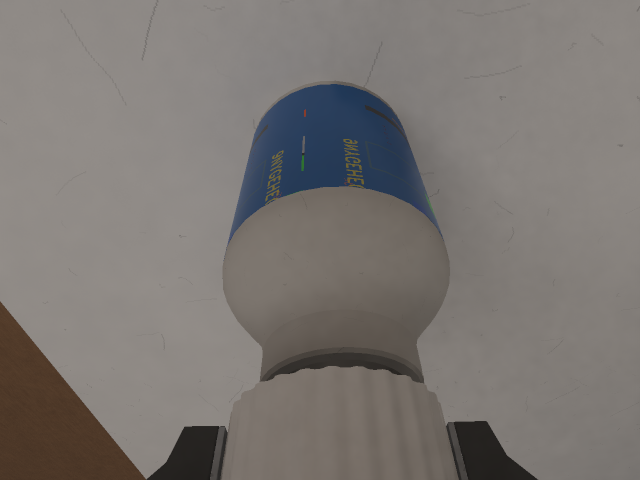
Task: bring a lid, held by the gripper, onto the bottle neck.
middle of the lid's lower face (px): (336, 418)
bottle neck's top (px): (341, 395)
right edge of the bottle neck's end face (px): (421, 391)
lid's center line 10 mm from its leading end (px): (337, 465)
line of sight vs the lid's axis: 68 degrees
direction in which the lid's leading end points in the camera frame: [-0.02, -0.68, 0.74]
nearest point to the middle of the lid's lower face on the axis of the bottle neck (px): (343, 427)
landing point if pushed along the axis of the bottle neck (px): (334, 386)
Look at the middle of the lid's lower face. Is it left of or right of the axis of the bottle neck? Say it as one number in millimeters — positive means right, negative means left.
-1.7
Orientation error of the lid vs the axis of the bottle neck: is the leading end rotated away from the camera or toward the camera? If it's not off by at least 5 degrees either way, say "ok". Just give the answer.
ok
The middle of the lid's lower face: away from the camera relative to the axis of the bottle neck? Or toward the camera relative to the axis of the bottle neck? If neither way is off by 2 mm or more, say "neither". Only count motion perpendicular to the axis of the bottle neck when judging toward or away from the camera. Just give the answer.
toward
